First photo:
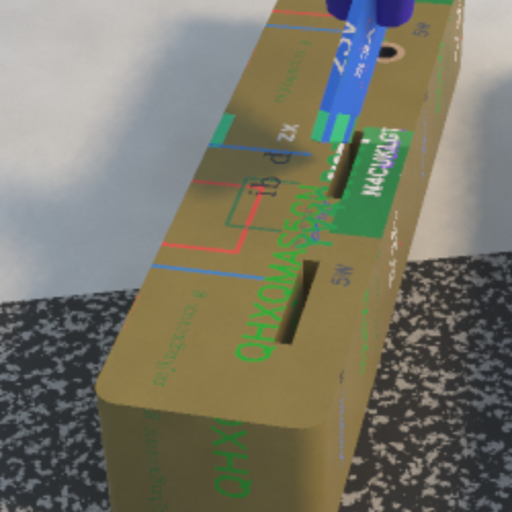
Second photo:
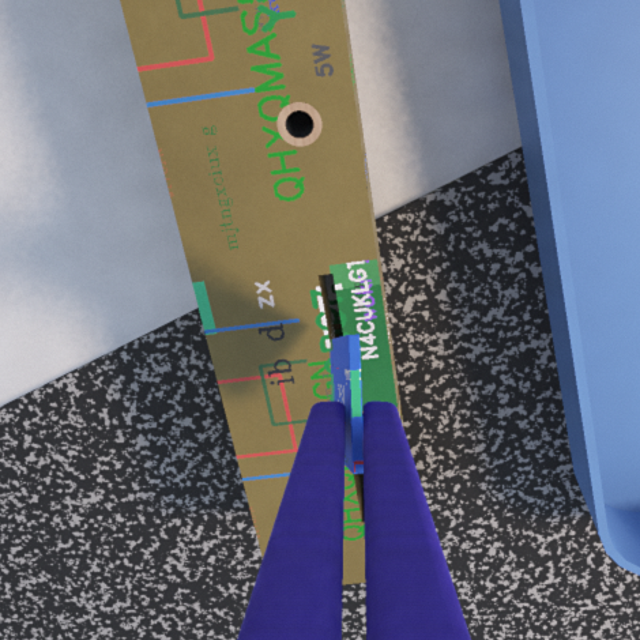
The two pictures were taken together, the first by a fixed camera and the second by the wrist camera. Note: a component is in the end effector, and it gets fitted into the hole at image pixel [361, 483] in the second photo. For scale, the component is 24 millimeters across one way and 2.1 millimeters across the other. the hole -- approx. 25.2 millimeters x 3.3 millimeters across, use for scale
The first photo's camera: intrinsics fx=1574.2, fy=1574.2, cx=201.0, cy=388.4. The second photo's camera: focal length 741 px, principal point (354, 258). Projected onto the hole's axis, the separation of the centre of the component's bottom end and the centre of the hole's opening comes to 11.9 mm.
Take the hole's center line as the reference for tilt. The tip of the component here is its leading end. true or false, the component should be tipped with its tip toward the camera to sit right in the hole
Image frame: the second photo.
true
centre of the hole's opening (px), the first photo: (297, 300)
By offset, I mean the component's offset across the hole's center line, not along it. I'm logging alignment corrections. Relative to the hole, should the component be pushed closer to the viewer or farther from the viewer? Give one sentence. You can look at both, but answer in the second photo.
It should be pushed farther from the viewer.
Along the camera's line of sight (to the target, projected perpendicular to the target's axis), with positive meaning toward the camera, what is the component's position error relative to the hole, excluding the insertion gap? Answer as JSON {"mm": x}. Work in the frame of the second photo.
{"mm": 34.8}
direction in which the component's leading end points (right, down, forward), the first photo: [-0.28, 0.93, 0.23]
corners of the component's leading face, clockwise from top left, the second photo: (329, 339), (339, 339), (343, 451), (333, 451)
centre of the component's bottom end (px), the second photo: (336, 395)
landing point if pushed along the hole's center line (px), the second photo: (337, 365)
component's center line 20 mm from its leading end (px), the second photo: (347, 399)
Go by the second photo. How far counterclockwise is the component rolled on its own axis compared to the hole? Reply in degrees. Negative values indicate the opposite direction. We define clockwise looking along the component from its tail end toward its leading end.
-8
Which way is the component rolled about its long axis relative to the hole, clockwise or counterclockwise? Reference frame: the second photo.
clockwise
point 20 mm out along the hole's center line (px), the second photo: (362, 544)
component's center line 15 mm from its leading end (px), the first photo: (354, 66)
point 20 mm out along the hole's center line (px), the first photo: (295, 210)
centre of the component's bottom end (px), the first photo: (330, 141)
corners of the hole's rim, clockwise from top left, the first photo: (303, 259), (320, 261), (291, 344), (273, 342)
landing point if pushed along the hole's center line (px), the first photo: (330, 193)
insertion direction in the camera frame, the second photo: [0.00, -0.41, 0.91]
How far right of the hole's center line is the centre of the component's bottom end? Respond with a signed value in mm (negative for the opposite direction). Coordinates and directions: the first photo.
+6.5
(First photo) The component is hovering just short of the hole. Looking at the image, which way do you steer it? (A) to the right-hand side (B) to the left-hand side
B
